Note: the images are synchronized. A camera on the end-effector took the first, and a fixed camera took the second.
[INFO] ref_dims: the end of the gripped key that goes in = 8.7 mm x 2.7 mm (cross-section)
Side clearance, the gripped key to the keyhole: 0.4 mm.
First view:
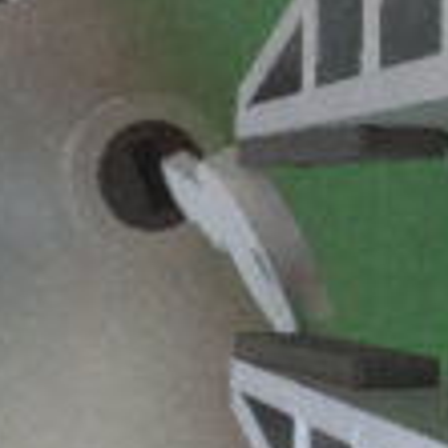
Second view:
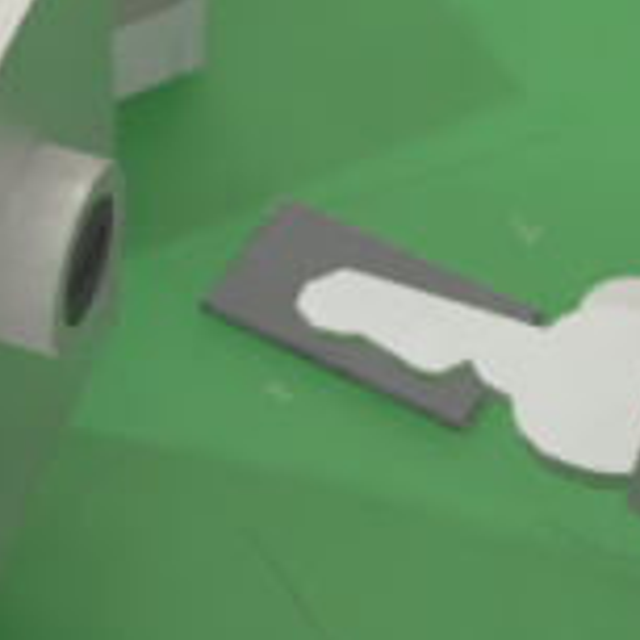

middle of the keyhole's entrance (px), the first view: (152, 175)
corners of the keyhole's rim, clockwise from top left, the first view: (129, 145), (153, 137), (176, 205), (152, 214)
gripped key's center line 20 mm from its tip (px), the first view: (226, 217)
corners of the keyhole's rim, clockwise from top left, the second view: (104, 218), (105, 239), (73, 303), (72, 283)
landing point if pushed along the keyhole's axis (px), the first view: (128, 186)
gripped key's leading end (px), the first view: (182, 186)
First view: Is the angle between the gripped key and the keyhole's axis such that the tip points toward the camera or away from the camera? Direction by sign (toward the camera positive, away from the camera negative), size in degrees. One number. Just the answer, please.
-4
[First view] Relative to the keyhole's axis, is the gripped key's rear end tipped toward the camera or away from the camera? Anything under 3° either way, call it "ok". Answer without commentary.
toward
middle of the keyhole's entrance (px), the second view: (89, 260)
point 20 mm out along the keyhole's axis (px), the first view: (199, 174)
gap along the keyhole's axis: 24 mm
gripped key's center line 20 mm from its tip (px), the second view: (482, 357)
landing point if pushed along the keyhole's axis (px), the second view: (87, 241)
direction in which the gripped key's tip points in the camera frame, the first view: [-0.21, -0.20, 0.96]
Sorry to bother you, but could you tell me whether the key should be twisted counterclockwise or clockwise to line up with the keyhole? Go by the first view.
Clockwise
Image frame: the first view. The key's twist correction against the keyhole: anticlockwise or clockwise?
The twist correction is clockwise.
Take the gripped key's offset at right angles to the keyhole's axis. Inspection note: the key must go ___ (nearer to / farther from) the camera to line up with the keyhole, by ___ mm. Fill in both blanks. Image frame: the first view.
Farther from, 3 mm
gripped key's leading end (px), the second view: (303, 301)
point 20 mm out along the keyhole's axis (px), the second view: (267, 310)
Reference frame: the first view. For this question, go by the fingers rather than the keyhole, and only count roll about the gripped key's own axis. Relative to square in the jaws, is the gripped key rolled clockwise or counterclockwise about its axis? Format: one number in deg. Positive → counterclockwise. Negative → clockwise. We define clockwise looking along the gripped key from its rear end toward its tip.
+29
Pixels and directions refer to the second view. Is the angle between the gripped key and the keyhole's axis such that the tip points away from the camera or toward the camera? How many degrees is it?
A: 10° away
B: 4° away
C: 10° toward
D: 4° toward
A
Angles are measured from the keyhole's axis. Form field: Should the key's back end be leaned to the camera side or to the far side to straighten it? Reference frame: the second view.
The back end should be leaned 10° to the far side.
